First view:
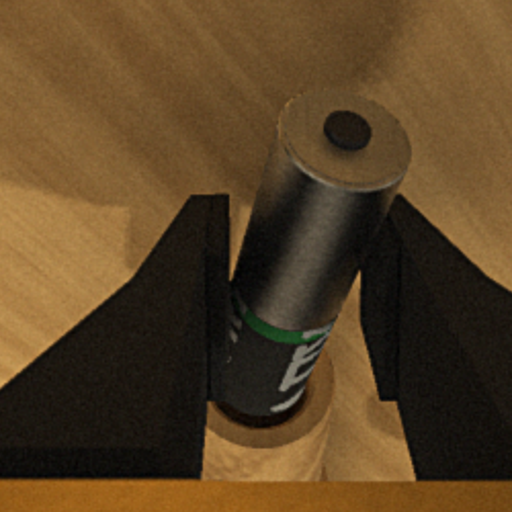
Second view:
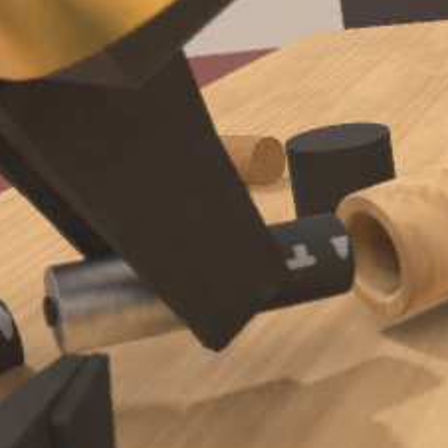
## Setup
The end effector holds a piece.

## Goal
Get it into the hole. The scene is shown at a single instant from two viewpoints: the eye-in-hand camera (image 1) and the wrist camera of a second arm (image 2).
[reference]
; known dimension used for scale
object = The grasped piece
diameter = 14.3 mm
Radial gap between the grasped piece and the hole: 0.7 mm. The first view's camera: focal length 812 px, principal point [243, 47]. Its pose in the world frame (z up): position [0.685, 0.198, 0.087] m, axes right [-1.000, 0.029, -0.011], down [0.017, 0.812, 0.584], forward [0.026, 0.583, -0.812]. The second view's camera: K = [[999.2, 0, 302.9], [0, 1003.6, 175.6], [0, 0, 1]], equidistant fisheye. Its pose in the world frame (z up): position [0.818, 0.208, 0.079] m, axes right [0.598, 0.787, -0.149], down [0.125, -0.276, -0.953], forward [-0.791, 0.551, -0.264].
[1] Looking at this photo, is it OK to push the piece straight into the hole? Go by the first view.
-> No. Swing the piece's rear end 8° left and 5° farther from the camera, pivoting on its tip. Shift the piece 3.3 mm farther from the camera. Then guide it straight in.
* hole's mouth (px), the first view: [259, 375]
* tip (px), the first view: [257, 367]
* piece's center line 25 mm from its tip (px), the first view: [294, 269]
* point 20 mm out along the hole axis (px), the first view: [265, 292]
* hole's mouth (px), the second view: [370, 257]
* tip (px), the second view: [337, 253]
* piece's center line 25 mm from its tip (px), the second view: [201, 281]
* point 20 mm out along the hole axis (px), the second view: [276, 293]
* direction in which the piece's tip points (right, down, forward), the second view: [0.90, -0.15, 0.40]
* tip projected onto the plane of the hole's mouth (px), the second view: [370, 240]
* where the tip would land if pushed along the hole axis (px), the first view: [255, 395]
